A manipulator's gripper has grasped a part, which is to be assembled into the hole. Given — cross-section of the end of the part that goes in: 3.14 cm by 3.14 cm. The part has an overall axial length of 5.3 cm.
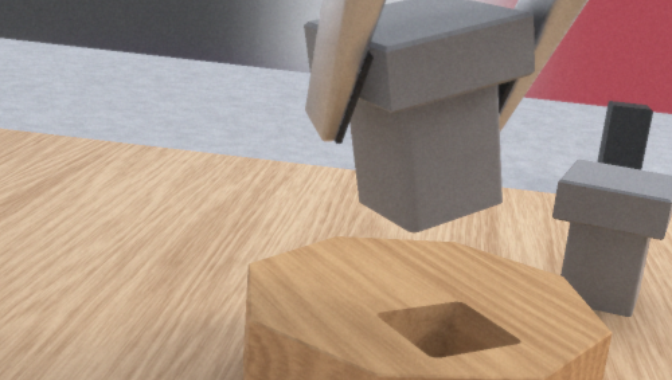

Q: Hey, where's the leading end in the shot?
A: (429, 201)

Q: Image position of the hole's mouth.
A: (447, 327)

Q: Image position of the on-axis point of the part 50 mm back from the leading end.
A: (415, 27)

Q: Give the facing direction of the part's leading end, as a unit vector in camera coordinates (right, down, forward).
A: [0.10, 0.89, 0.45]

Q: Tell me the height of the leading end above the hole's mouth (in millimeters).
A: 33.6 mm

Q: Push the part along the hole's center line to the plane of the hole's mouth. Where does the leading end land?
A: (416, 307)

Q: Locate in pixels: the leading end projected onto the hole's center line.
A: (462, 217)

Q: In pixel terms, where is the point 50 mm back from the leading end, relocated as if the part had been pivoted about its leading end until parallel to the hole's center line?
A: (451, 24)

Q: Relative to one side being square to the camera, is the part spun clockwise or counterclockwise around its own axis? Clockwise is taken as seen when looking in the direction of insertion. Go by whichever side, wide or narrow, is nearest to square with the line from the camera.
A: counterclockwise

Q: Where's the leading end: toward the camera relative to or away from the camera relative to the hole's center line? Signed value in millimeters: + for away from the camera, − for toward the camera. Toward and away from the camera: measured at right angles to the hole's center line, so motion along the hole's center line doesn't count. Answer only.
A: 11.9

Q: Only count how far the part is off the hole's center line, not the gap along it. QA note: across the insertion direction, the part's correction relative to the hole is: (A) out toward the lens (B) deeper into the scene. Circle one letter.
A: A

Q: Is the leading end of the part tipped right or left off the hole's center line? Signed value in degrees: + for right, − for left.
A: 11

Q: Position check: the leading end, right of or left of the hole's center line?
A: left

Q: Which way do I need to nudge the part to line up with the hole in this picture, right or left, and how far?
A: Right, 9.9 mm

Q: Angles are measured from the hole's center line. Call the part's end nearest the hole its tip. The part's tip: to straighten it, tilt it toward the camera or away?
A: Toward, by 8°.

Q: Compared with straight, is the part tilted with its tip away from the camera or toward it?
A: It's tilted with its tip away from the camera.
